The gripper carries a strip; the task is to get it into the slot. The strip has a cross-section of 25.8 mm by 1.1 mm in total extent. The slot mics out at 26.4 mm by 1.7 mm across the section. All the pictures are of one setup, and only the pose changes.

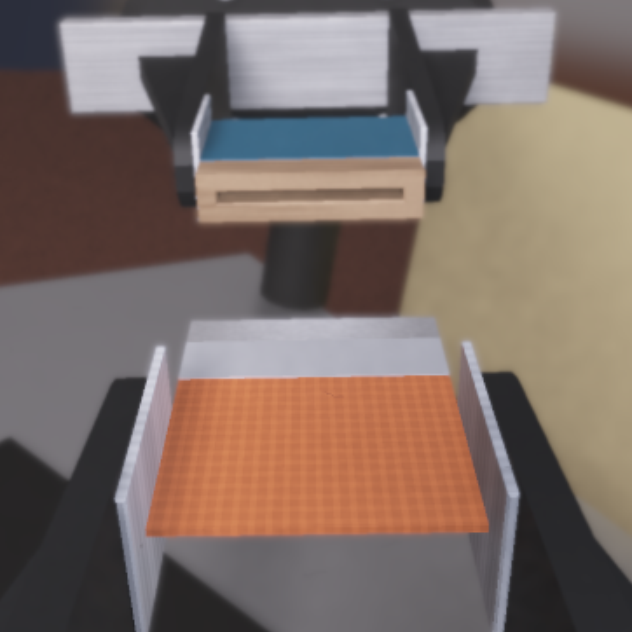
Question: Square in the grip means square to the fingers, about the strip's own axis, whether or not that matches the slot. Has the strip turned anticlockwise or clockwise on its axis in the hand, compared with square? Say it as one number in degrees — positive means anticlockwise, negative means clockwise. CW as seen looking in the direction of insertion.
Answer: 0
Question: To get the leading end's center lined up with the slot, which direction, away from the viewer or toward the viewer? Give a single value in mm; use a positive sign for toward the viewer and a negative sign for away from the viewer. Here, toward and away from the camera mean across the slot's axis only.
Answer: 0.0
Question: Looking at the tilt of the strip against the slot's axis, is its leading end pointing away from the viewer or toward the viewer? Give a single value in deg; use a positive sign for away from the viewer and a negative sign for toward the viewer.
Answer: 0
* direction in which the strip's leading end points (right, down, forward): [0.00, -0.42, 0.91]

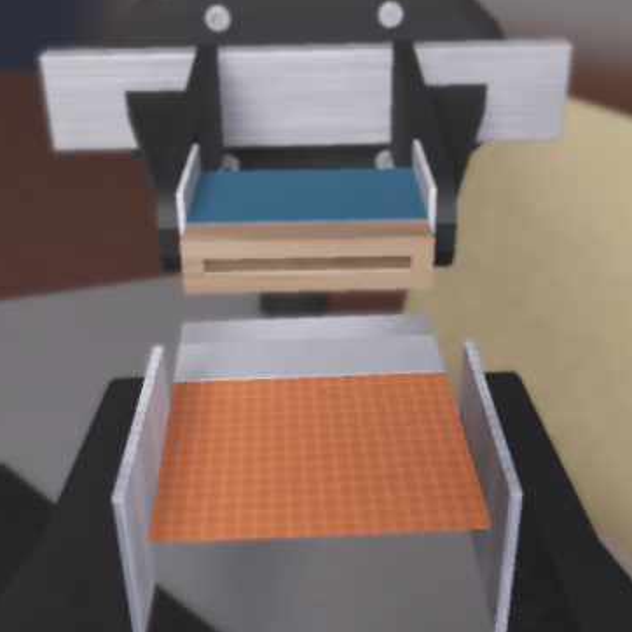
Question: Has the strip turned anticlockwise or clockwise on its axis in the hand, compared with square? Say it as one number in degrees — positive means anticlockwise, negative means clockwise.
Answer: 0
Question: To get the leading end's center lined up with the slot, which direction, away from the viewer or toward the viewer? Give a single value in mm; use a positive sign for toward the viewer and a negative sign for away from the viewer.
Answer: -3.4
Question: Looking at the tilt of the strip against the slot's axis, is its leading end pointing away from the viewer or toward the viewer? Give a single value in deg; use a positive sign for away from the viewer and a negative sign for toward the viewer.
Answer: 0
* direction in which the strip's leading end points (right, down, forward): [-0.03, -0.43, 0.90]

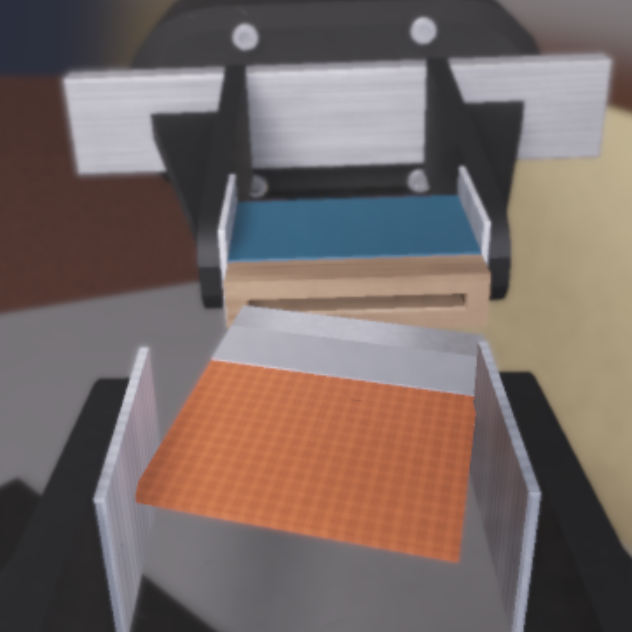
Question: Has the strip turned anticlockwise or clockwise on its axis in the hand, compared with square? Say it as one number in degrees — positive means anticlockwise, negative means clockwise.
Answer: 0
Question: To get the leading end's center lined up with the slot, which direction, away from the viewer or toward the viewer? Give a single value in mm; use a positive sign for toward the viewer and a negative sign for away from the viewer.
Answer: -5.5
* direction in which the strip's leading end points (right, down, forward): [0.26, -0.42, 0.87]

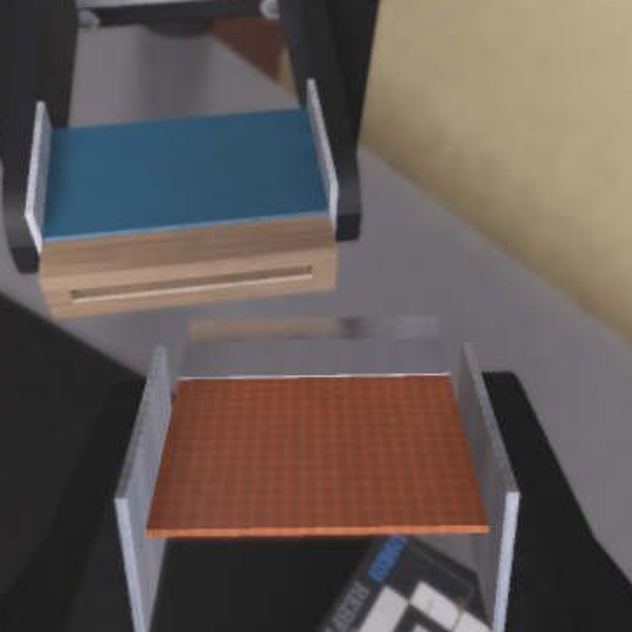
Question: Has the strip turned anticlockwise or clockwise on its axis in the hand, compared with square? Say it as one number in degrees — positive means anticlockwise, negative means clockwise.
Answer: 0
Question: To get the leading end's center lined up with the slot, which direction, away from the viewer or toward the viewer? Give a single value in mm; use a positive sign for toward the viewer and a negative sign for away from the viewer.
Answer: -0.2
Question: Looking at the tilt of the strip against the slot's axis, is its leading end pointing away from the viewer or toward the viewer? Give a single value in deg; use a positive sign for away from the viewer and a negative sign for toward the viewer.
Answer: 24
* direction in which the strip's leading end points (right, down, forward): [0.00, -0.42, 0.91]
